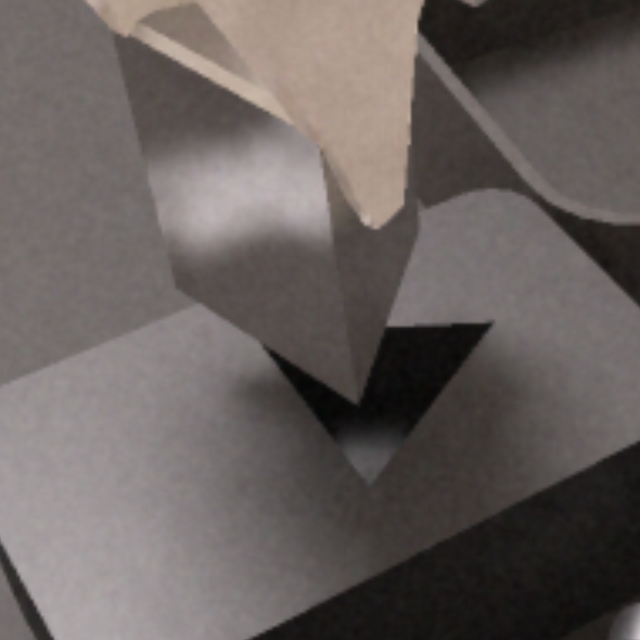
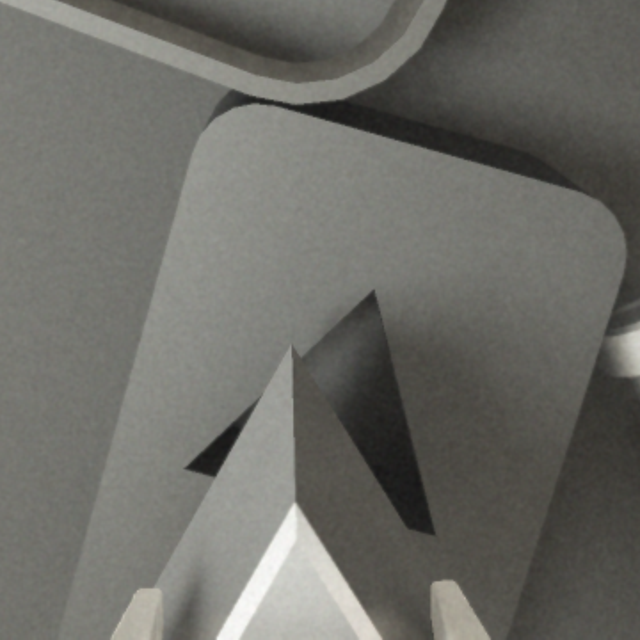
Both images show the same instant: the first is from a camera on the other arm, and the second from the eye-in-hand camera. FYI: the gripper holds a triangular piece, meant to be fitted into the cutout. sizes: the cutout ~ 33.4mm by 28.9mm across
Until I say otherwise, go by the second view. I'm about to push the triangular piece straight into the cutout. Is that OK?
No. Twist the triangular piece 17.0 degrees clockwise, as seen from its tail end. Move the triangular piece 4.9 mm to the right and 3.0 mm toward the viewer. Then slide it straight in.
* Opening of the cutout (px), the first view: (372, 377)
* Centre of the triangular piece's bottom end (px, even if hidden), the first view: (319, 311)
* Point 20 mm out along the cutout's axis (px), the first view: (357, 267)
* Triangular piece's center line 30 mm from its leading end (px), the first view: (288, 123)
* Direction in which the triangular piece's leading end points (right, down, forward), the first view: [-0.01, 0.68, 0.74]
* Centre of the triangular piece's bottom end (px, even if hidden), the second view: (294, 499)
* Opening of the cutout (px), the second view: (331, 432)
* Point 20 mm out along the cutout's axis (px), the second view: (338, 503)
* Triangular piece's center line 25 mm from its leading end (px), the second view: (297, 617)
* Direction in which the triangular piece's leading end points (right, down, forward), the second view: [-0.02, -0.11, 0.99]
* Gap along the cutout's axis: 11.9 mm
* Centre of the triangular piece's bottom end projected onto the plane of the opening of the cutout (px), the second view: (294, 457)
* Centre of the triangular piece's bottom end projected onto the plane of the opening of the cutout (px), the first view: (330, 374)

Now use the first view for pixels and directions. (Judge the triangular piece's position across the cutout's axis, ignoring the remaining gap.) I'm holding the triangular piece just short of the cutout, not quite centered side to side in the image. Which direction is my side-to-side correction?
Rightward.

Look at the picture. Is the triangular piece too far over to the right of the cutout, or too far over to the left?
left
